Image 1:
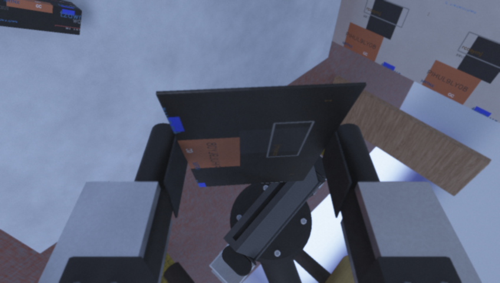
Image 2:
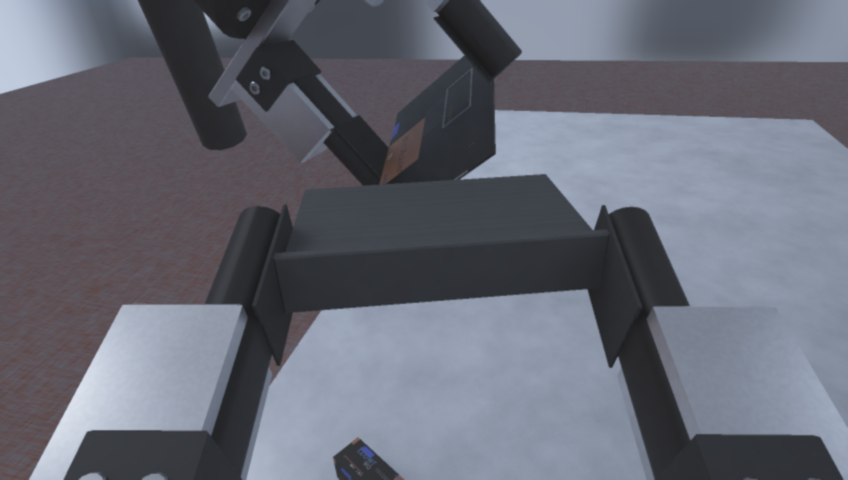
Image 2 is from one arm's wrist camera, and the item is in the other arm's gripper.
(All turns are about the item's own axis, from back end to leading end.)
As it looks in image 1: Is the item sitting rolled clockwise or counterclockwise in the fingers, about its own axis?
counterclockwise
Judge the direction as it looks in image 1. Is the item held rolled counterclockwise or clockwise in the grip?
counterclockwise
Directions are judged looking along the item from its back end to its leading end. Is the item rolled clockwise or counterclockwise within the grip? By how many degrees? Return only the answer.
counterclockwise, 4°
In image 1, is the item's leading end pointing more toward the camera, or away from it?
away
